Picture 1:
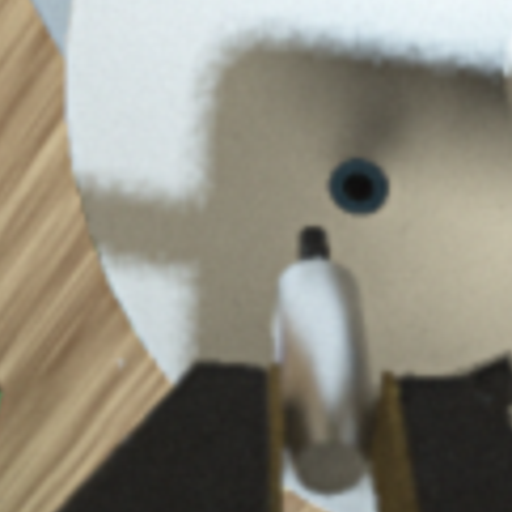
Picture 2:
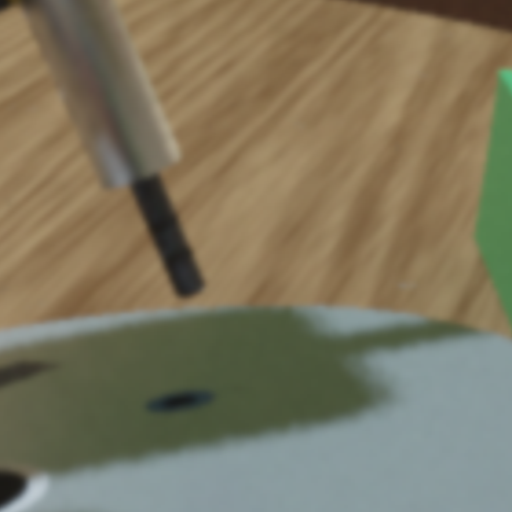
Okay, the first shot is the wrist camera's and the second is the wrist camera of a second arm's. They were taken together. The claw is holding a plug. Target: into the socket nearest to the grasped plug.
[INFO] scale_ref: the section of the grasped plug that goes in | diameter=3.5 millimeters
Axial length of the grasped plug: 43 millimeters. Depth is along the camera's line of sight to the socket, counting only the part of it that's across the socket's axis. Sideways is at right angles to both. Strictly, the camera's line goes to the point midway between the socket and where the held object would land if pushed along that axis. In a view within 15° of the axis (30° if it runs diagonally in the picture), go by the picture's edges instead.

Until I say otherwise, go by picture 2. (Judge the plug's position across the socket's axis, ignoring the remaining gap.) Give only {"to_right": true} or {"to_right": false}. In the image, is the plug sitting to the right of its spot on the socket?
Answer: {"to_right": true}
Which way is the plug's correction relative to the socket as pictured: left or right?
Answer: Left
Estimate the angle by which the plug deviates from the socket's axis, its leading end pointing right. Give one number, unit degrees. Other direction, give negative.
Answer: 12.8
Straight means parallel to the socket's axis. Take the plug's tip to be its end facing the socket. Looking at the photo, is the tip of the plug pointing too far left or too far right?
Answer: It's pointing too far right.
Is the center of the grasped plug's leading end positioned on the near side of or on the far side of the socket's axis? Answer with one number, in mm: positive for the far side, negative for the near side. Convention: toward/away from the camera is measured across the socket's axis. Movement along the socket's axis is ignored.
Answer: 3
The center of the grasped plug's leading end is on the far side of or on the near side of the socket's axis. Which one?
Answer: far side
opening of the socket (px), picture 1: (358,187)
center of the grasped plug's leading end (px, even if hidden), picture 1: (312,237)
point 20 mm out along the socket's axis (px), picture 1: (329,259)
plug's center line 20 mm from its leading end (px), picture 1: (319,327)
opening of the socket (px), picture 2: (180,401)
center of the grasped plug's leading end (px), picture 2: (192,294)
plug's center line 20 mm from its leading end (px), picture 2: (118,119)
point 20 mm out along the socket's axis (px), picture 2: (147,215)
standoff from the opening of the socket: 11 mm
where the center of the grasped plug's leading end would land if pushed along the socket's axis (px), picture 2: (208,390)
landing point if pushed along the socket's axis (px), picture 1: (329,200)
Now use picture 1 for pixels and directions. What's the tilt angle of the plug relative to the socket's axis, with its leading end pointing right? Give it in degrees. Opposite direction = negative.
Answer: -12.4
